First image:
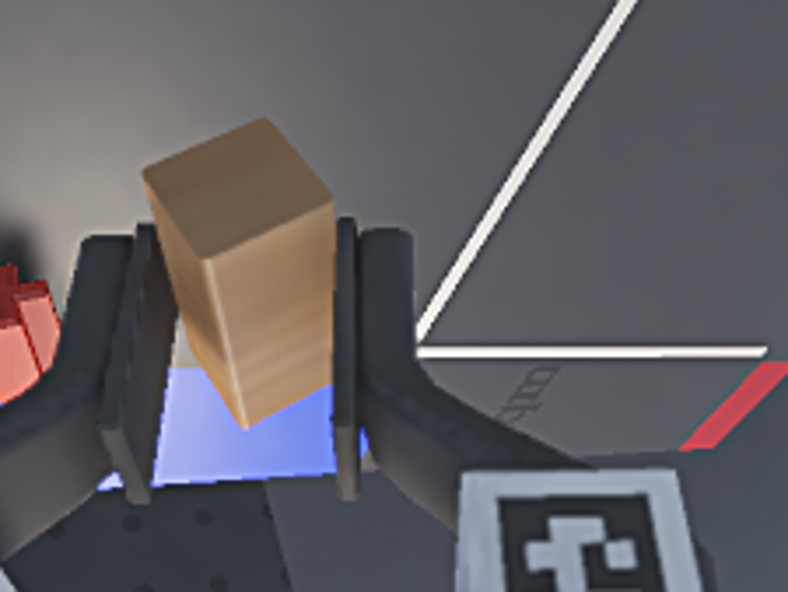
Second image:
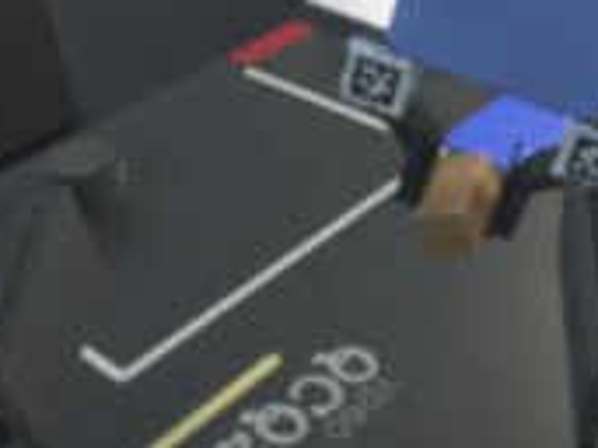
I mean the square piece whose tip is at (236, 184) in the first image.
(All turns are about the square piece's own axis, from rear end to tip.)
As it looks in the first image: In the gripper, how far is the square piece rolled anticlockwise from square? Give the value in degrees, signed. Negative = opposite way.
31.9
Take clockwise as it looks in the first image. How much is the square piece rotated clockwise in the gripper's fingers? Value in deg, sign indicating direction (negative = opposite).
-31.9
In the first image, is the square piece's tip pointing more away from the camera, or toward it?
toward
